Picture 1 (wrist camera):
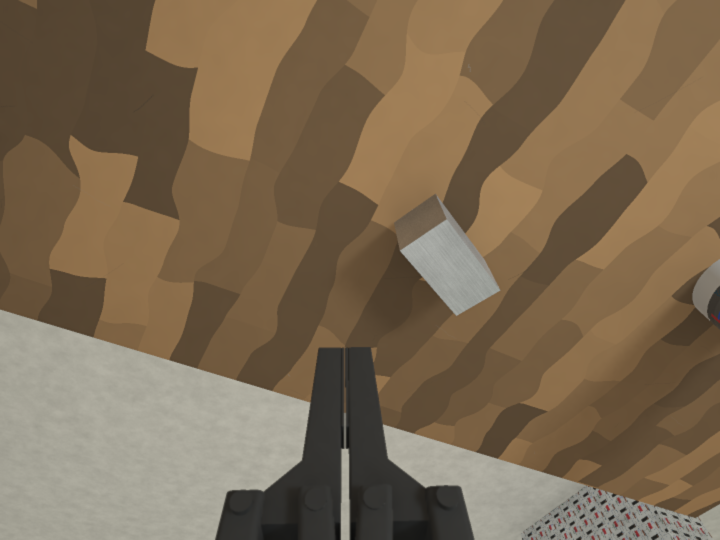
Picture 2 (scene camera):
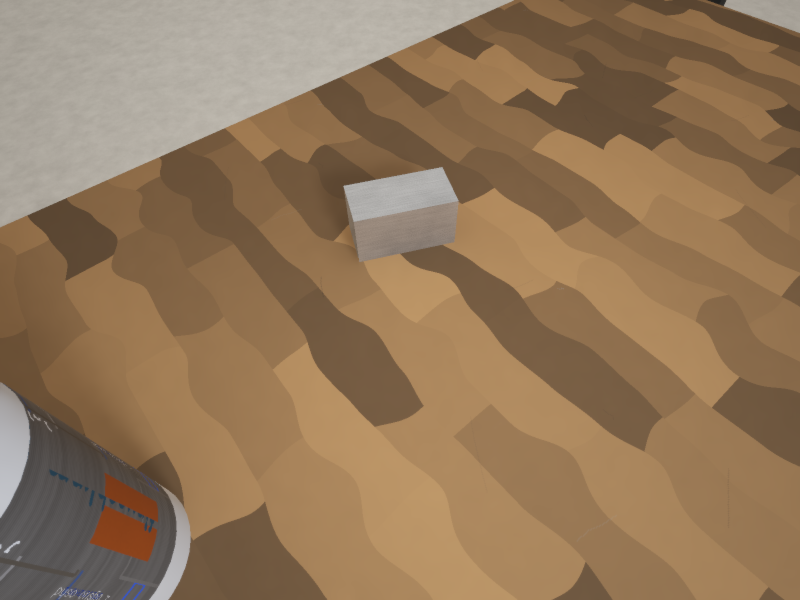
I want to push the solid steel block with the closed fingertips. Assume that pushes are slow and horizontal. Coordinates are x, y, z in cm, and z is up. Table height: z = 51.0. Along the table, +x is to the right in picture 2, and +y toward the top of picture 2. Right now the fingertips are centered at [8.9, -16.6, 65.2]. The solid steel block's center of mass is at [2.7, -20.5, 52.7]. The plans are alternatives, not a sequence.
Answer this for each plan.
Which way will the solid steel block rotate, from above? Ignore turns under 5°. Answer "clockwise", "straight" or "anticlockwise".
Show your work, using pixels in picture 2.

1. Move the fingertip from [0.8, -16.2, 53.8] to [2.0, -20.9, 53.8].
Center of mass: [400, 214]
Path: [370, 154] to [388, 205]
Looking along the push, its line passes 0.8 cm right of the center of mass.
Pushing on the right turns it counterclockwise.
Answer: anticlockwise

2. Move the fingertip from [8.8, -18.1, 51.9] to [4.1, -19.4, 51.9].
Center of mass: [400, 214]
Path: [496, 195] to [422, 210]
Looking along the push, its line passes 0.8 cm right of the center of mass.
Pushing on the right turns it counterclockwise.
Answer: anticlockwise

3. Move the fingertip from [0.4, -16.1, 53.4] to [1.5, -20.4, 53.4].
Center of mass: [400, 214]
Path: [364, 158] to [379, 204]
Looking along the push, its line passes 1.1 cm right of the center of mass.
Pushing on the right turns it counterclockwise.
Answer: anticlockwise

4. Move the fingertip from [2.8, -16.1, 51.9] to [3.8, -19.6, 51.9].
Center of mass: [400, 214]
Path: [402, 176] to [417, 213]
Looking along the push, its line passes 1.2 cm left of the center of mass.
Pushing on the left turns it clockwise.
Answer: clockwise

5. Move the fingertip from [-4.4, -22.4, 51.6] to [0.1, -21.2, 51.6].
Center of mass: [400, 214]
Path: [282, 252] to [358, 236]
The line of the push goes through the center of mass.
That leaves almost no lever to turn it.
Answer: straight

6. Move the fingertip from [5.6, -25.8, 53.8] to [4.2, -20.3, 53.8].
Center of mass: [400, 214]
Path: [456, 270] to [425, 197]
Looking along the push, its line passes 1.5 cm right of the center of mass.
Pushing on the right turns it counterclockwise.
Answer: anticlockwise

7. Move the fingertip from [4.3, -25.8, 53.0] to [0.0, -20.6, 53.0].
Center of mass: [400, 214]
Path: [430, 280] to [355, 212]
Looking along the push, its line passes 2.1 cm left of the center of mass.
Pushing on the left turns it clockwise.
Answer: clockwise

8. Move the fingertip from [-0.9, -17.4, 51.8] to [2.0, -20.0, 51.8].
Center of mass: [400, 214]
Path: [345, 191] to [389, 218]
The line of the push goes through the center of mass.
The fingertip meets that side 34° from head-on, so it slides along it, and the force ends up right of the center of mass.
That turns it counterclockwise.
Answer: anticlockwise
